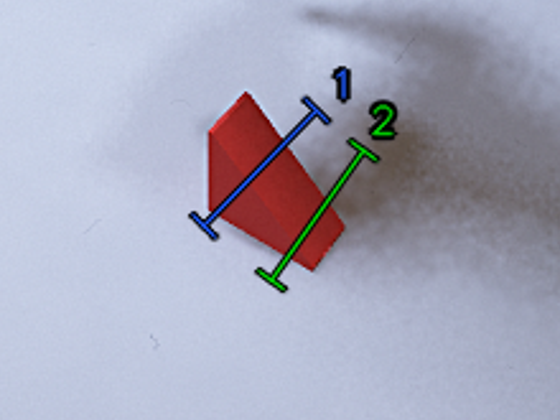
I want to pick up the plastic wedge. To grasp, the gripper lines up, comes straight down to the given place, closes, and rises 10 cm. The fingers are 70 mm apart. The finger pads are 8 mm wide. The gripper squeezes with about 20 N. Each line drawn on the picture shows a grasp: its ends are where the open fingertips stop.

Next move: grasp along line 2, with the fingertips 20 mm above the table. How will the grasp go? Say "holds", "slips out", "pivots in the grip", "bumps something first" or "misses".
misses
